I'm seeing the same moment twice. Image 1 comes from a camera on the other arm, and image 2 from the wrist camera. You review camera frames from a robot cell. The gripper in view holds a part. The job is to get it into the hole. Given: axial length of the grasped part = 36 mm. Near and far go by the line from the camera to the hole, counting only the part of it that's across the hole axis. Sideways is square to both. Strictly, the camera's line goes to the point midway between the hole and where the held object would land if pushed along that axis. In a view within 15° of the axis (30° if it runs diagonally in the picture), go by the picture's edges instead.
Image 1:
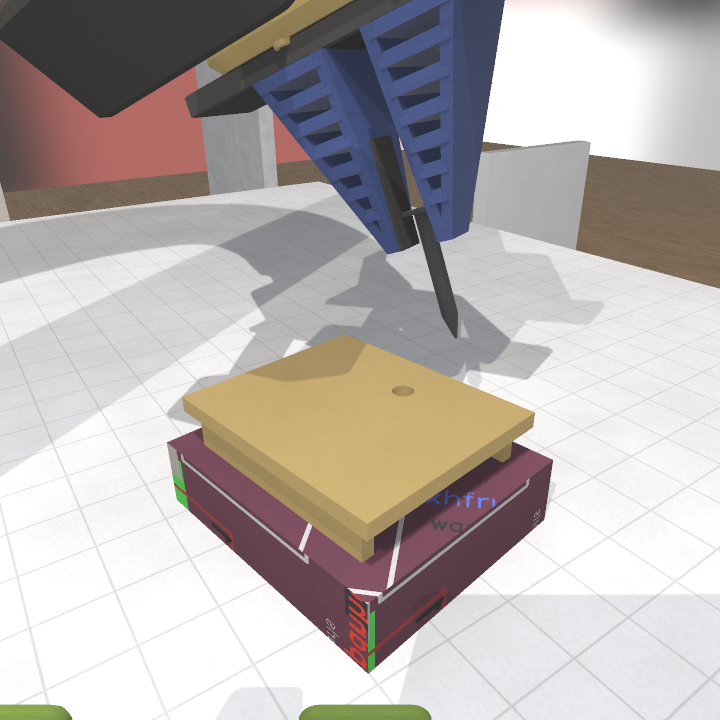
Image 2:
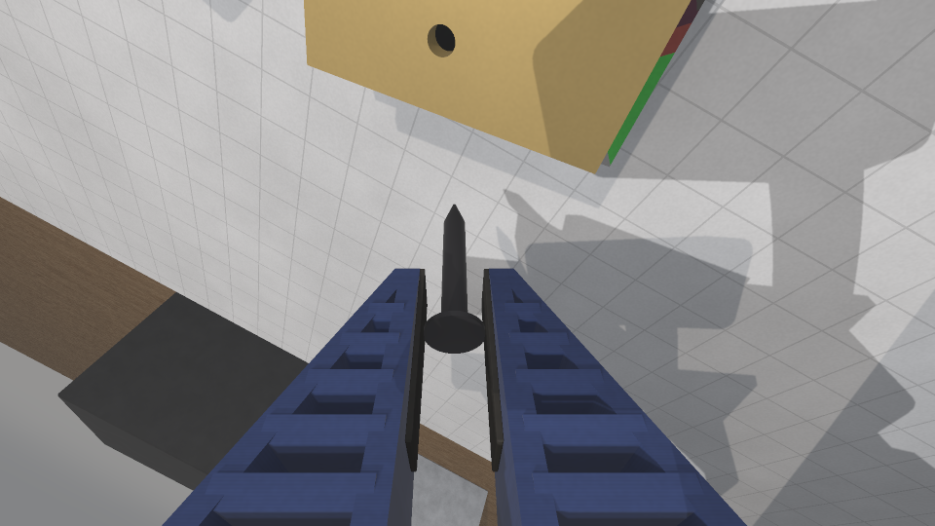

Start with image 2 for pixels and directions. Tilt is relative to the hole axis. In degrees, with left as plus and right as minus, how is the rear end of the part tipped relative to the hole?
-16°
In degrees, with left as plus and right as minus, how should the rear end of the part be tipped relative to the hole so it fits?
+16°
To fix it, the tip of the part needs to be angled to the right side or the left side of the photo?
It needs to be angled to the right side.
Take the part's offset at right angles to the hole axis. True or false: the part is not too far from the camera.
False
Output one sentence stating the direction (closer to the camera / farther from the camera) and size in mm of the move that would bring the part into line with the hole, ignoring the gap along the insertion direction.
Move it 25.1 mm closer to the camera.
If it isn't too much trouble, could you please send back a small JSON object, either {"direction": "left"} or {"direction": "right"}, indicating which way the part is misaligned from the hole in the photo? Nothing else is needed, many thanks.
{"direction": "right"}
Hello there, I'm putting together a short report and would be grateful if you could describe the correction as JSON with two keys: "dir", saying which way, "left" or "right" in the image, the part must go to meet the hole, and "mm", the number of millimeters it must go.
{"dir": "left", "mm": 21.3}
